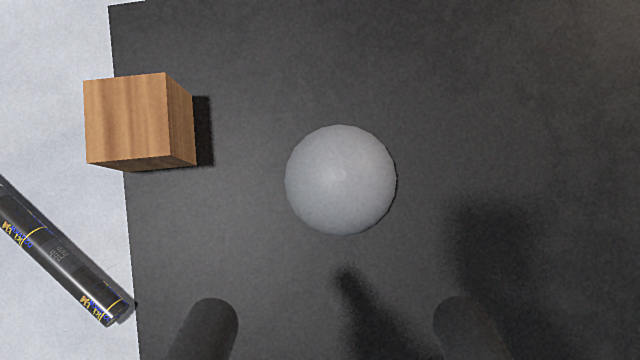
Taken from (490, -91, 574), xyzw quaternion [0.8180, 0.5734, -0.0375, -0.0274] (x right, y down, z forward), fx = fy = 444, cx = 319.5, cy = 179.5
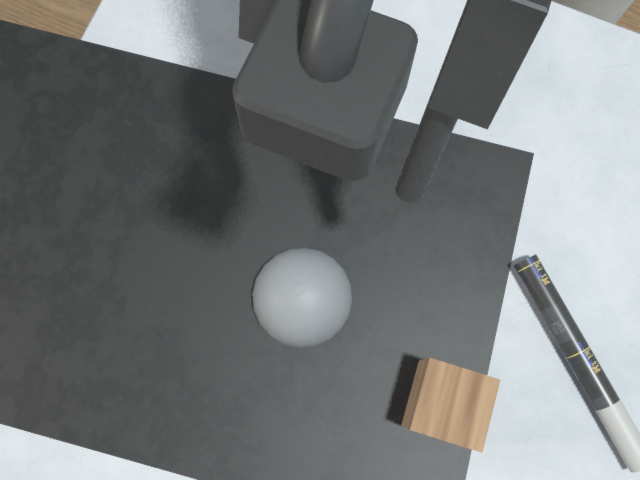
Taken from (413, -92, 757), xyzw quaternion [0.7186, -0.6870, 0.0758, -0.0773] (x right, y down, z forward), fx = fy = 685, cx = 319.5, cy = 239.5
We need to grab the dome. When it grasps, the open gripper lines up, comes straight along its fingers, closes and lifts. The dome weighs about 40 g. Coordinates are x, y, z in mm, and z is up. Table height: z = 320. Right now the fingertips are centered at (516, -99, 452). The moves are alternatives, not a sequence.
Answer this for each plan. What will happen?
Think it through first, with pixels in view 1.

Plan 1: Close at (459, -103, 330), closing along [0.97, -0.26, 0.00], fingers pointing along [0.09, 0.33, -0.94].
Open fingertips: (289, 128) and (297, 221)
Their height above the table: 10 mm
Way in: clear.
The fingers overlap it by 11 mm from their tips.
They meet a corner or a slope.
That's too steep for friction to hold.
Answer: It slips out as the fingers close.

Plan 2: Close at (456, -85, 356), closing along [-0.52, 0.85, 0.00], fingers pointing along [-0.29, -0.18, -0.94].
Open fingertips: (286, 190) and (351, 109)
Their height above the table: 36 mm
Way in: clear.
Between the pads: nothing. They close 4 mm short of it.
Answer: The fingers miss it, and close on air.
